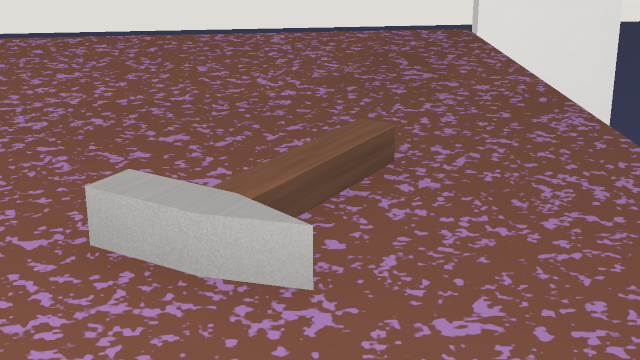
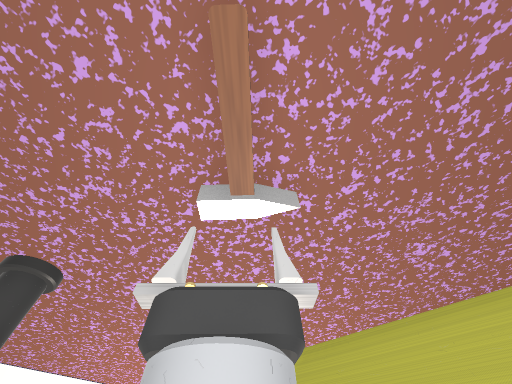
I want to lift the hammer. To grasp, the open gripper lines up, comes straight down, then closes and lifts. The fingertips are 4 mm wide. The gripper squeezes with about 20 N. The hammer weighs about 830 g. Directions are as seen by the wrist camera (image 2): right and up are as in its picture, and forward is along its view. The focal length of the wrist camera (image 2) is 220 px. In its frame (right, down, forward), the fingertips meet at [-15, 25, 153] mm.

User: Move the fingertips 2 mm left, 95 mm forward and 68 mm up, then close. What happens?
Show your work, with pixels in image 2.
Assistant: Open fingertips: [217, 154] and [263, 155]
Their height above the table: 8 mm
Way in: clear.
The fingers overlap it by 15 mm from their tips.
Width at the pads: 28 mm
Once gripped, the pads press on it head-on.
Weight: about 830 g
Center of mass: [239, 195], 53 mm horizontally from the middle of where it's gripped
That's more twist than the pads can resist.
Answer: It swings in the fingers, since they grip too far from its center of mass.

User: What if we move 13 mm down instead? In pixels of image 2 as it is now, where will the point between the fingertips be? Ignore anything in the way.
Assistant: [233, 247]

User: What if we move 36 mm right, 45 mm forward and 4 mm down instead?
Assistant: [279, 224]

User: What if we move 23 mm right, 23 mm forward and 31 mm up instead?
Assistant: [266, 185]

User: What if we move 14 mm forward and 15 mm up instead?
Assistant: [235, 206]

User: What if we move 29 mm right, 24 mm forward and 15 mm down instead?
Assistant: [273, 241]

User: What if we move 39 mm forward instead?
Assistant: [238, 221]

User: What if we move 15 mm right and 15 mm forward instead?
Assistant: [255, 225]

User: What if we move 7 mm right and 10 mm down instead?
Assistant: [244, 242]
